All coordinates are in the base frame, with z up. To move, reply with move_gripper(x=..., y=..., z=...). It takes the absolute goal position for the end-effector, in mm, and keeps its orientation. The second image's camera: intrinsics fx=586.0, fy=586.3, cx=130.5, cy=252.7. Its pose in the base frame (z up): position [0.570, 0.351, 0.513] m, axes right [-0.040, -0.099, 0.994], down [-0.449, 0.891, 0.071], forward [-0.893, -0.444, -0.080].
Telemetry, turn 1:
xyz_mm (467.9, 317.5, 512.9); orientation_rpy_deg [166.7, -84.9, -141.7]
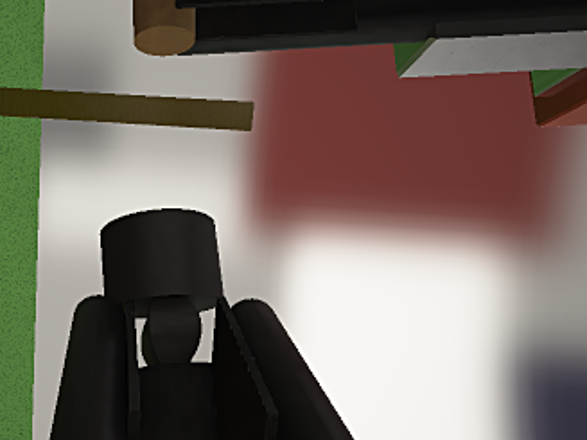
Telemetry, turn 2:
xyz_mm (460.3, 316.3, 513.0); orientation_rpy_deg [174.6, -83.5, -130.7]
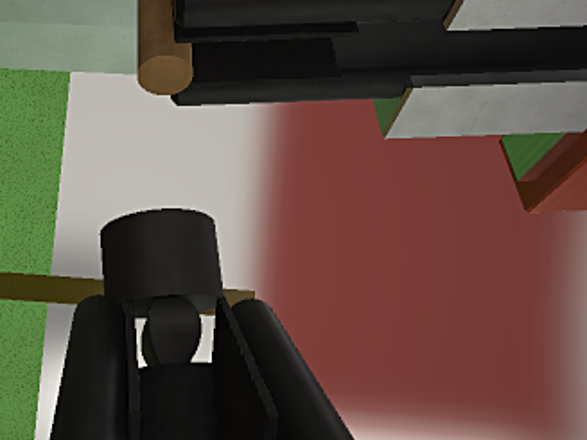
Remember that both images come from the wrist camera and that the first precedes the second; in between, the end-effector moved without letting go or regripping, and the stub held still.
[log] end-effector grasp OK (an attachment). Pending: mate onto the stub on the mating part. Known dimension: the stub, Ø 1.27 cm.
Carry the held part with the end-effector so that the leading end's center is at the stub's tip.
move_gripper(x=461.6, y=277.4, z=511.6)
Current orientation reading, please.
[174.6, -83.5, -130.7]
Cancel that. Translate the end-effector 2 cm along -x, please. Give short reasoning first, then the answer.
Now at (460.3, 316.3, 513.0)
Move by (-20.0, 0.0, 0.0)
x: 460.3 - 20.0 = 440.3
y: 316.3 + 0.0 = 316.3
z: 513.0 + 0.0 = 513.0
Answer: move_gripper(x=440.3, y=316.3, z=513.0)
